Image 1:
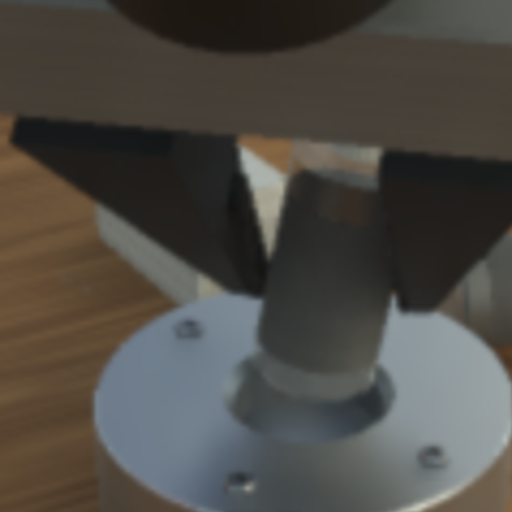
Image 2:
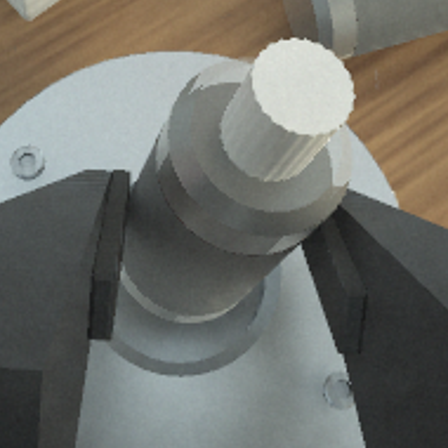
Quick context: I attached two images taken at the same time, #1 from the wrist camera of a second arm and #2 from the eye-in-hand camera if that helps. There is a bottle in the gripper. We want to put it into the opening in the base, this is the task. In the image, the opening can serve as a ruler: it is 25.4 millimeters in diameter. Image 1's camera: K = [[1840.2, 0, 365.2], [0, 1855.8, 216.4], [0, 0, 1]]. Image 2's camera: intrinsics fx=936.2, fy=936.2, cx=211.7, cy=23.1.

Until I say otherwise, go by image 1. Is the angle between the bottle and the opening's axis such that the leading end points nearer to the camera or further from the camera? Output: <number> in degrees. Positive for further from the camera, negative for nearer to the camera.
-4
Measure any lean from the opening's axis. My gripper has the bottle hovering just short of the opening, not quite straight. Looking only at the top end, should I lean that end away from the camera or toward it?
Toward the camera.
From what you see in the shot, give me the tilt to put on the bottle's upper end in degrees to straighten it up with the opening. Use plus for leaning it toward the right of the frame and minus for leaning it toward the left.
-10°
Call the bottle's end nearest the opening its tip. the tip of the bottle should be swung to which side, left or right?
right
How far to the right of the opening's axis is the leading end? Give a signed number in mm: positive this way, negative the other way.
0.4
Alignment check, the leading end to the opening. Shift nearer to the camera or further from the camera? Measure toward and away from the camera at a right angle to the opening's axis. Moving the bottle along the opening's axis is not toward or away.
nearer
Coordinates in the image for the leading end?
(310, 375)
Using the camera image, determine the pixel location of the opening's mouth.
(308, 391)
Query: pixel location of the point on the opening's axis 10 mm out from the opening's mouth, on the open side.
(309, 340)
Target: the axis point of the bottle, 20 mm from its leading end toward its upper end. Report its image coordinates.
(333, 270)
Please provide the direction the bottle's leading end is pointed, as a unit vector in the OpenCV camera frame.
[-0.20, 0.89, 0.41]
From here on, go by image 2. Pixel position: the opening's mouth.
(181, 269)
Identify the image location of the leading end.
(182, 252)
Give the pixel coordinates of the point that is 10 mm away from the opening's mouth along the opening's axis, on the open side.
(185, 255)
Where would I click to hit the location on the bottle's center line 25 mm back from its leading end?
(227, 191)
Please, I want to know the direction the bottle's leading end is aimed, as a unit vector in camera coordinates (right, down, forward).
[-0.24, 0.50, 0.83]
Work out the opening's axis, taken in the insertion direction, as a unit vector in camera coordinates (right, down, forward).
[-0.08, 0.43, 0.90]
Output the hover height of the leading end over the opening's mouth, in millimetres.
1.8 mm
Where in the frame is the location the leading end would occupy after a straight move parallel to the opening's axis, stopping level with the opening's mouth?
(182, 254)
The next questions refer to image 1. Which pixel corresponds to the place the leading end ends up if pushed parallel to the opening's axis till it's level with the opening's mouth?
(310, 384)
